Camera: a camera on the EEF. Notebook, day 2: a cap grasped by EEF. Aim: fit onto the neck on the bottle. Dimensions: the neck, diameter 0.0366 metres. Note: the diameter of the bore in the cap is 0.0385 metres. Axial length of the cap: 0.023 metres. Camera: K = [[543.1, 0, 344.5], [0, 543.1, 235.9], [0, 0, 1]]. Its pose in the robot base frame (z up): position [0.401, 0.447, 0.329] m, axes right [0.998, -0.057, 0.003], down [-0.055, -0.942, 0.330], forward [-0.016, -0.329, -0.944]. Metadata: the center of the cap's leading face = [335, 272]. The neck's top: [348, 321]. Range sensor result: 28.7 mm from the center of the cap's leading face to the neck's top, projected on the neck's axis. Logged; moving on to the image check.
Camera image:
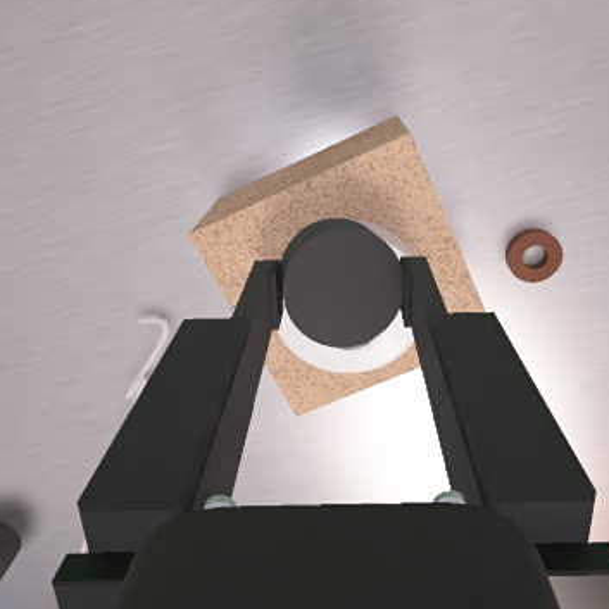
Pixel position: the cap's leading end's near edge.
[333, 217]

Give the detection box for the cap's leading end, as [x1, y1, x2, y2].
[279, 217, 388, 324]

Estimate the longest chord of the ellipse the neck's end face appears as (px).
76 px

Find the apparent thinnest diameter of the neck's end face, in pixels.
68 px

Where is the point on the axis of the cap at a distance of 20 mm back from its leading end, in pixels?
[343, 286]

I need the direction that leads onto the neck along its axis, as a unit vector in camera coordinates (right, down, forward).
[0.00, -0.33, 0.94]

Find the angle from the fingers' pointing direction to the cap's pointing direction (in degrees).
13 degrees

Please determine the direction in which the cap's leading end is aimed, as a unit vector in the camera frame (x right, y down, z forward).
[-0.17, -0.18, 0.97]

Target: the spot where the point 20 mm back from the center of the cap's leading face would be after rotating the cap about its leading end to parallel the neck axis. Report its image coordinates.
[334, 294]

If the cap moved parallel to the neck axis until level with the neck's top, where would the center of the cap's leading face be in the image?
[336, 246]

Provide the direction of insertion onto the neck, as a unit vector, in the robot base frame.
[0.00, 0.00, -1.00]

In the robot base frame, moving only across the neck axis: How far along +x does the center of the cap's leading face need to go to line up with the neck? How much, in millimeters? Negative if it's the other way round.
3.5

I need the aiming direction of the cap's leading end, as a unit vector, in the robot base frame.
[-0.17, -0.14, -0.98]

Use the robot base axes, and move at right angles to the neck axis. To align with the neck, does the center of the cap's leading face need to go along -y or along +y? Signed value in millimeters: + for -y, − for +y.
37.0

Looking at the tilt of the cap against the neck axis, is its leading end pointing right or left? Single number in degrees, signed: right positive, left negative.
-9

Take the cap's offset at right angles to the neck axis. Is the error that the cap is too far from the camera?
No

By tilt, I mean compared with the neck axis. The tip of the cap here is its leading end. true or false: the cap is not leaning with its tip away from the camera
false

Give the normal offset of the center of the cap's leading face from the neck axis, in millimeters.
37.2 mm
